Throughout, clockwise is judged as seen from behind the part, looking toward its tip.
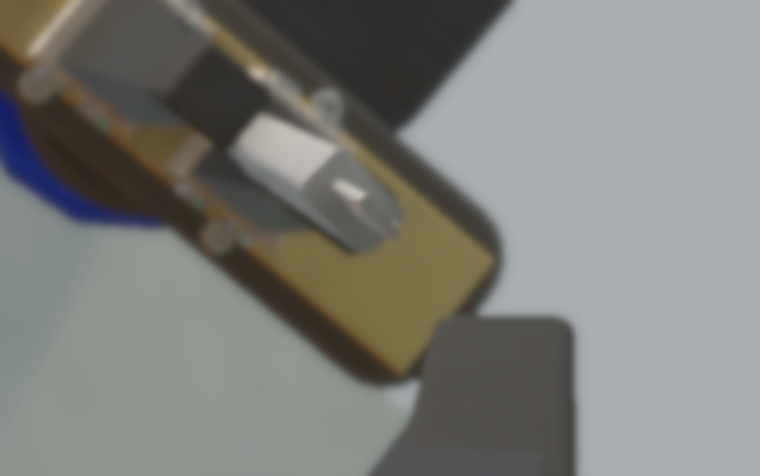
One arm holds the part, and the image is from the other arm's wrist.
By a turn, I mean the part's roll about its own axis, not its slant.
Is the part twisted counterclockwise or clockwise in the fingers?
Counterclockwise
